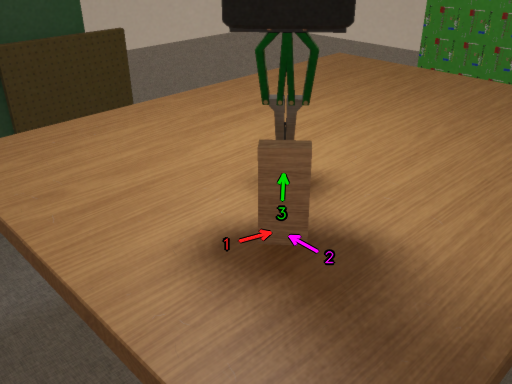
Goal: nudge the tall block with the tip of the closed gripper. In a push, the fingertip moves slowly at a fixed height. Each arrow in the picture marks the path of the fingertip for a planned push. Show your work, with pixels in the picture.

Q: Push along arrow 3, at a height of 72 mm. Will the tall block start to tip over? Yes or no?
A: Center of mass: (283, 194)
Path: (282, 199) to (283, 175)
The push is 72 mm up, and the edge of the base is 11 mm past the center of mass.
Tipping takes table friction over about 0.2, and most tables have more.
Answer: Yes
